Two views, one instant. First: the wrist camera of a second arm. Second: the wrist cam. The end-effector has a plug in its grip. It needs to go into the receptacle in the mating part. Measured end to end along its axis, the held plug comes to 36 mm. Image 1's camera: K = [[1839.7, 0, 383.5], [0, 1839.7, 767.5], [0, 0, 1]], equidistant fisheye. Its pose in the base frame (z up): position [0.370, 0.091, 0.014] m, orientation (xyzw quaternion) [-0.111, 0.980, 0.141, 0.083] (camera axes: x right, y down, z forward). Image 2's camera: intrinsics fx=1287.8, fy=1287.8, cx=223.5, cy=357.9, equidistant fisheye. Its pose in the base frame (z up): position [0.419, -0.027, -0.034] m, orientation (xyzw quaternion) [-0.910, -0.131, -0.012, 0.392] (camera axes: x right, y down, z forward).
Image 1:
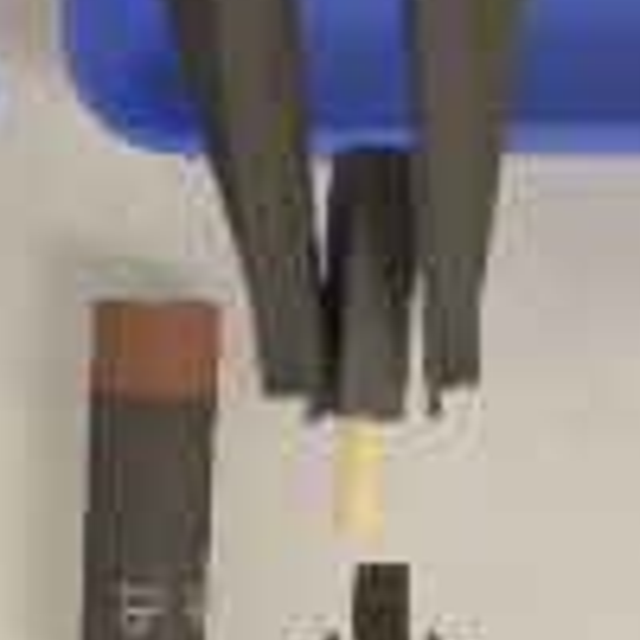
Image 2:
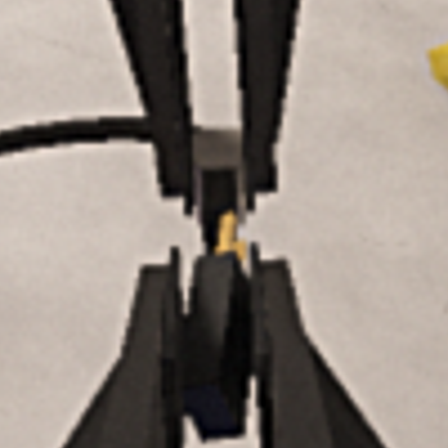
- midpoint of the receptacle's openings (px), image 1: (380, 577)
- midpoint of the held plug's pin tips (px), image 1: (349, 533)
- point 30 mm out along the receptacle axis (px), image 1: (369, 264)
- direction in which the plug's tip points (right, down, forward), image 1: [-0.07, 0.97, 0.22]
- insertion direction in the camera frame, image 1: [0.03, 0.93, 0.36]
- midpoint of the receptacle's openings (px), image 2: (219, 234)
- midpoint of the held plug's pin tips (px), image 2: (235, 230)
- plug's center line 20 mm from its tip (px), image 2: (221, 327)
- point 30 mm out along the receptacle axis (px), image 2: (217, 355)
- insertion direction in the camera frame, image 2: [0.01, -0.62, 0.79]
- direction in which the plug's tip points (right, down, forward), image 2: [0.10, -0.73, 0.68]
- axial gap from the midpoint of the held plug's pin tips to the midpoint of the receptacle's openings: 5.5 mm
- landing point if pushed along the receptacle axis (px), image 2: (235, 211)
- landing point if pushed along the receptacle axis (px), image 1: (351, 589)
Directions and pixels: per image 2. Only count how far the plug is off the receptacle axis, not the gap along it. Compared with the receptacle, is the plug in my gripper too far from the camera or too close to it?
It's too close to the camera.
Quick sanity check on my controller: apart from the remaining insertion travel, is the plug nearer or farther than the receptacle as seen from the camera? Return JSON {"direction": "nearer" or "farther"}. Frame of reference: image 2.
{"direction": "nearer"}
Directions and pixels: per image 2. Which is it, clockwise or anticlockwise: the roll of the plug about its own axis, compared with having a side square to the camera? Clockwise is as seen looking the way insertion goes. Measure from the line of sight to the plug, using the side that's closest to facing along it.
anticlockwise
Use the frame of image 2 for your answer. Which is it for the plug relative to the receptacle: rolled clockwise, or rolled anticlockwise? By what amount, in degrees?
Can't tell exactly from this view: probably between 7.0 deg anticlockwise and 36.0 deg anticlockwise. I'd look again from closer, or from another side.
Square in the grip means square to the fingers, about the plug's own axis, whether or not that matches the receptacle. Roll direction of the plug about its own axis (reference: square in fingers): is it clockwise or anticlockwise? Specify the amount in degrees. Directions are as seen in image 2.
Unclear from this view: somewhere between 7.0 deg anticlockwise and 36.0 deg anticlockwise. I'd look again from closer, or from another side.
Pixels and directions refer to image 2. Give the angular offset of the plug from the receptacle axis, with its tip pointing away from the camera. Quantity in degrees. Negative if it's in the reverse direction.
-9.0
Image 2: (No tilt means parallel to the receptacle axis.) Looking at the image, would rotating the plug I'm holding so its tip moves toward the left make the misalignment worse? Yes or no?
No
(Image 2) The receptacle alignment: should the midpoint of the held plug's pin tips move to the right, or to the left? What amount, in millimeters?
2.4 mm left
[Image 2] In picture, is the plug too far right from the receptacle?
Yes
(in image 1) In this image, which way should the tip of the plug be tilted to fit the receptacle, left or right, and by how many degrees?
Right, 6.2 degrees
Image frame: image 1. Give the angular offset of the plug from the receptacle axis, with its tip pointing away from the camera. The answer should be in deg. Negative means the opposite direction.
-8.5
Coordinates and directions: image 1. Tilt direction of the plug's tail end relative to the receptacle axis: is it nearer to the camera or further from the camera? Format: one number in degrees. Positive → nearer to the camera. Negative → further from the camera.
-8.5
